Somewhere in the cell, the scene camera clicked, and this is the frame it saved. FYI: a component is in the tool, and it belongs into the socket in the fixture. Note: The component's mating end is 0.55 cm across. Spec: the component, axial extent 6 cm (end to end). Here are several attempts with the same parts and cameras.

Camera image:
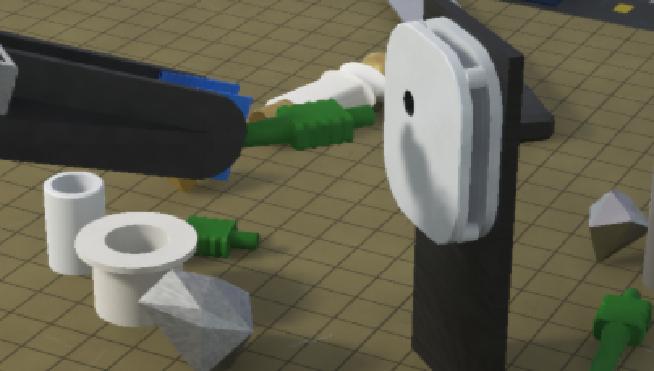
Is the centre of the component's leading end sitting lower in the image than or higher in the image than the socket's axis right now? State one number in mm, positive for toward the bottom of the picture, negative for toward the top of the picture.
1
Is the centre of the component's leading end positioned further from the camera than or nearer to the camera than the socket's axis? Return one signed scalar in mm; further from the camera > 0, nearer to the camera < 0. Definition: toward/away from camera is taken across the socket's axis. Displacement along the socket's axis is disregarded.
4

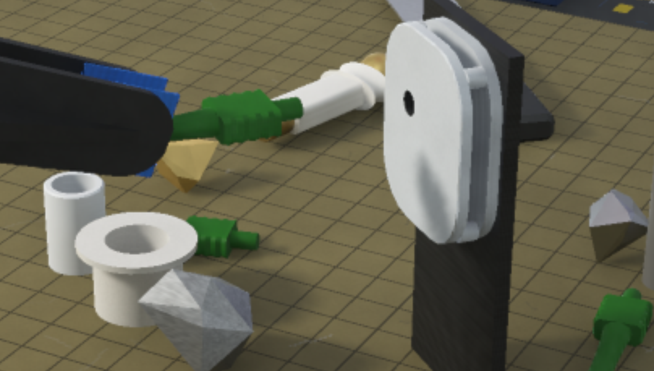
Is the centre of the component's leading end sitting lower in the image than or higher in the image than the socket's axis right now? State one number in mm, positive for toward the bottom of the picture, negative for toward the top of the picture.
-3
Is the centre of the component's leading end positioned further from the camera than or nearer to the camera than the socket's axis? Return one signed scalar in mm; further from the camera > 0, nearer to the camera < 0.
0

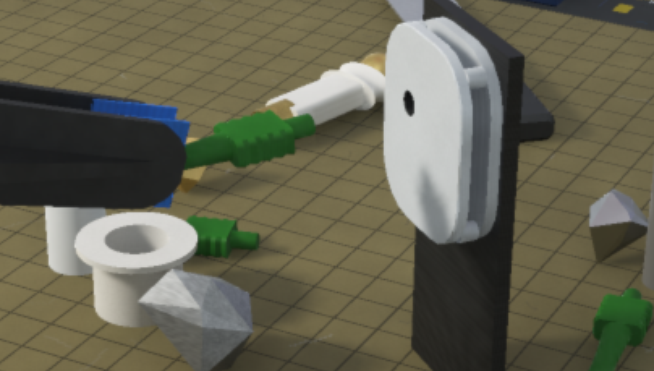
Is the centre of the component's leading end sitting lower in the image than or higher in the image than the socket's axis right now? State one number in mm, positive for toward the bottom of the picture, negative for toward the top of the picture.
1
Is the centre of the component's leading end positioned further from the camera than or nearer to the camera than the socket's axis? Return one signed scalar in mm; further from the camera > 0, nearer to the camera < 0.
0

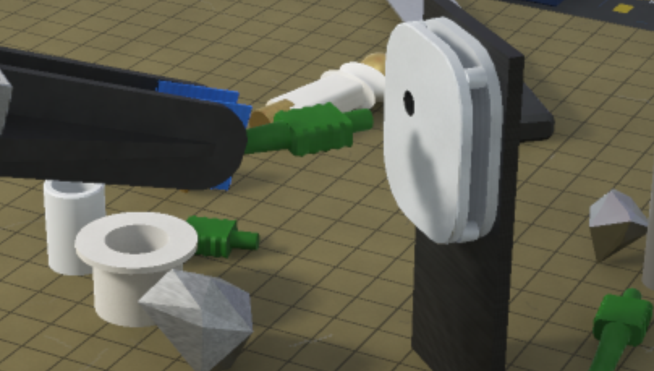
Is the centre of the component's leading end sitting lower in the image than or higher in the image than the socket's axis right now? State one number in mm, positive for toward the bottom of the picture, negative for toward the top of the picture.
2
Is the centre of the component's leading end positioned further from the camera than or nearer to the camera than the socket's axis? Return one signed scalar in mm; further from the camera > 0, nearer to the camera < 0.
1

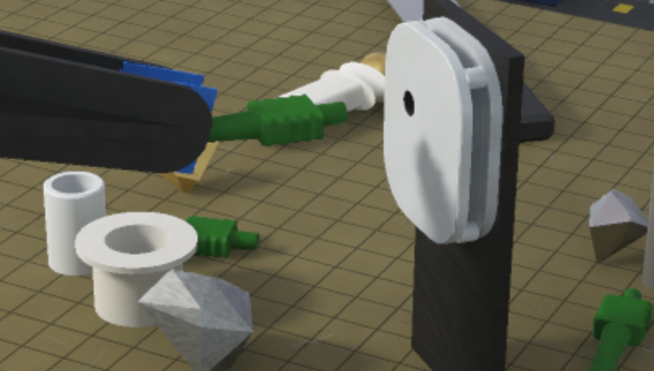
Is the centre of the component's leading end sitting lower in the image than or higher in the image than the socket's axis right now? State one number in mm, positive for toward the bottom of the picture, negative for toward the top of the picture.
0
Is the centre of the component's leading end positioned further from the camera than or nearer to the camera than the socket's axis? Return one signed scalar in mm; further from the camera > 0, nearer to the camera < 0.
-3

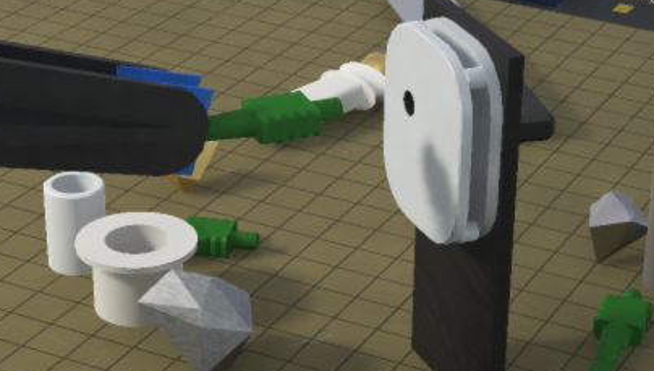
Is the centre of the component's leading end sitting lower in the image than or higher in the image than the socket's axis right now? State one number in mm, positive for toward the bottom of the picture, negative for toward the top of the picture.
-2
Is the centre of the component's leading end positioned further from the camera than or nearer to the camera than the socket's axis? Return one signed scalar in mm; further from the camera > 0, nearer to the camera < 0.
-6

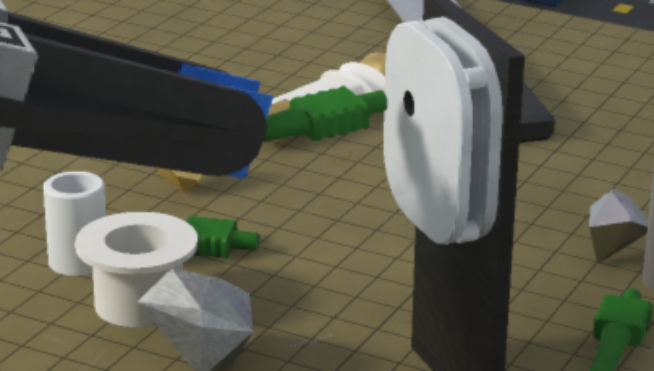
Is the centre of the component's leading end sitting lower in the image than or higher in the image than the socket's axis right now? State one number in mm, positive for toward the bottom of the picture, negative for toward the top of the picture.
-2
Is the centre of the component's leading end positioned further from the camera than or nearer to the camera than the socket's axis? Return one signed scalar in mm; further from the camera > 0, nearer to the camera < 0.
4

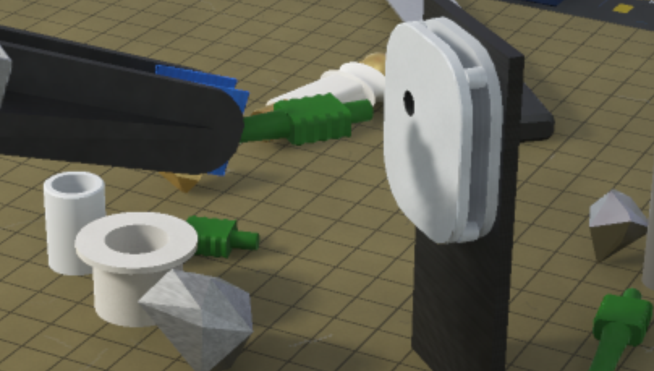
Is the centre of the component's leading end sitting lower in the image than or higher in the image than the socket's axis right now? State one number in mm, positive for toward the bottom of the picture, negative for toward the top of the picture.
0
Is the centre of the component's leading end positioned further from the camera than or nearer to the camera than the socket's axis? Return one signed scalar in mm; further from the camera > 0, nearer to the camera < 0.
0
